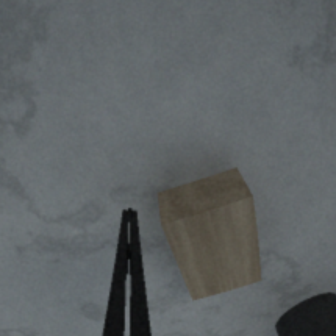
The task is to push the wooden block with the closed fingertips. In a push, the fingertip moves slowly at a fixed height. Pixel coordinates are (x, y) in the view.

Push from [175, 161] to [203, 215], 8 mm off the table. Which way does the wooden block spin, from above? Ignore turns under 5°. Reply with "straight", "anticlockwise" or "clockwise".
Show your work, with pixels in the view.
In the view, it goes mostly down.
The center of mass is at [214, 241]. Projected to the push's height, it's at [212, 235].
The push's line passes through the center of mass.
Pushing down, through the center of mass, slides it with almost no turn.
Answer: straight
